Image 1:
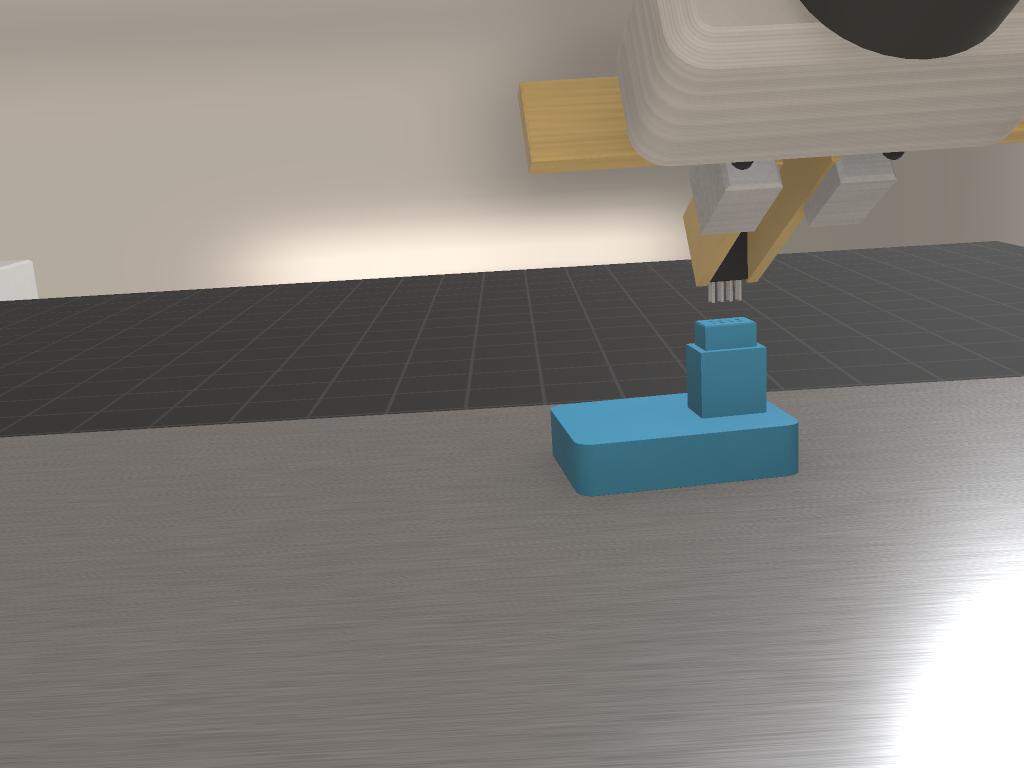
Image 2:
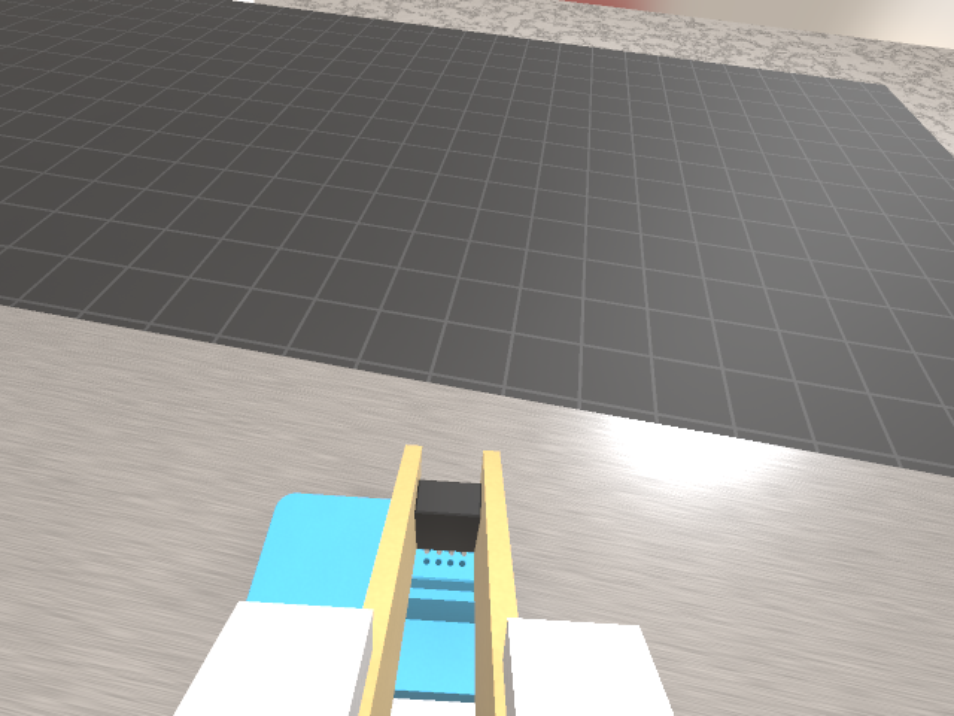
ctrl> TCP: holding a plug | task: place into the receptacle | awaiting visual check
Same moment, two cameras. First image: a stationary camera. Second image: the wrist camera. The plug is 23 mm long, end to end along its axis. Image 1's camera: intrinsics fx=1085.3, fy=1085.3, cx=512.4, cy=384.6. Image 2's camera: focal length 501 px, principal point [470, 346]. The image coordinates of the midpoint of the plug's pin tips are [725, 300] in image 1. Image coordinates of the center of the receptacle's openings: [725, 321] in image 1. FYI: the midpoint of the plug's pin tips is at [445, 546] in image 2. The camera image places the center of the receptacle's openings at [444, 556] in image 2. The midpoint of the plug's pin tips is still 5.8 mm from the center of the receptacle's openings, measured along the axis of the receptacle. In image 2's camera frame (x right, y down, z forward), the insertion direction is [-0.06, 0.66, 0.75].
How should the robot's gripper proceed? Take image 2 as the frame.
It's lined up and straight, so push it straight in.
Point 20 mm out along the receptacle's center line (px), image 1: [724, 249]
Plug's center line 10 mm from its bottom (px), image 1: [724, 265]
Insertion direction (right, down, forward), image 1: [0.06, 0.97, 0.23]
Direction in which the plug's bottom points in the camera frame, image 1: [0.06, 0.97, 0.23]
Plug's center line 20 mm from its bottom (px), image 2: [448, 505]
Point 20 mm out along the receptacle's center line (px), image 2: [447, 519]
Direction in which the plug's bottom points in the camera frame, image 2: [-0.06, 0.66, 0.75]
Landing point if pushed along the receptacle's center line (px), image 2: [445, 556]
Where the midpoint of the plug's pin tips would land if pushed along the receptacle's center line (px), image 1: [725, 321]
